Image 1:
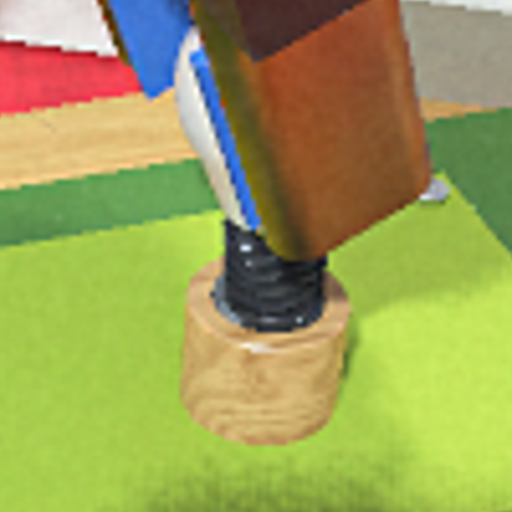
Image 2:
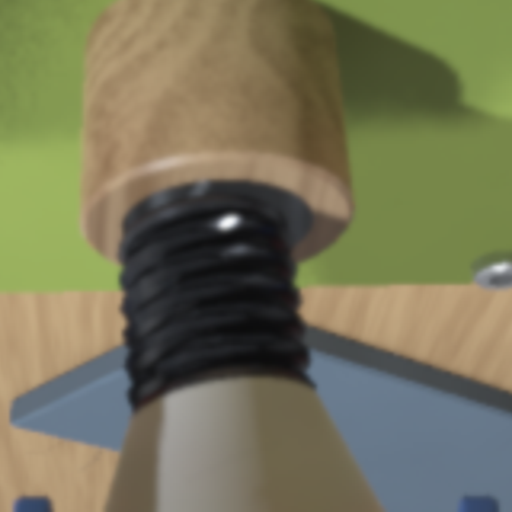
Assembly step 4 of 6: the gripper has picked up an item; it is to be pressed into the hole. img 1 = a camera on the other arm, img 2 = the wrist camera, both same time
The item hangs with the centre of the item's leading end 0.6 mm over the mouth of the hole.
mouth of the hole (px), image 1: [268, 297]
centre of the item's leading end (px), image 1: [273, 298]
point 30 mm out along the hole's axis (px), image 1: [295, 57]
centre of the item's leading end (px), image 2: [203, 234]
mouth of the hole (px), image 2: [218, 225]
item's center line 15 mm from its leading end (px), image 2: [231, 472]
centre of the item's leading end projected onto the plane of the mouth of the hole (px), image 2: [203, 226]
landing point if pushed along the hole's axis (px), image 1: [273, 302]
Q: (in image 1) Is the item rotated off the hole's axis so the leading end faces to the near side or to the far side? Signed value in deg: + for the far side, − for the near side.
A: -3
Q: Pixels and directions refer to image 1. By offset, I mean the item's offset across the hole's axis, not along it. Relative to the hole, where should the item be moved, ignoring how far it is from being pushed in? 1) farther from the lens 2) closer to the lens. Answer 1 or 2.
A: 1
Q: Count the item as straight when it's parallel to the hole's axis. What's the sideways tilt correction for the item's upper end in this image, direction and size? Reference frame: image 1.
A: Right, 4°
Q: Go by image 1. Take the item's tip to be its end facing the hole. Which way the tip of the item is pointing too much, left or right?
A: It points too much to the right.
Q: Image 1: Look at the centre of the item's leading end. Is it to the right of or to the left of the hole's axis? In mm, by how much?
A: right, 0.6 mm
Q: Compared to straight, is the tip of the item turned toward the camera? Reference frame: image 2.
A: No
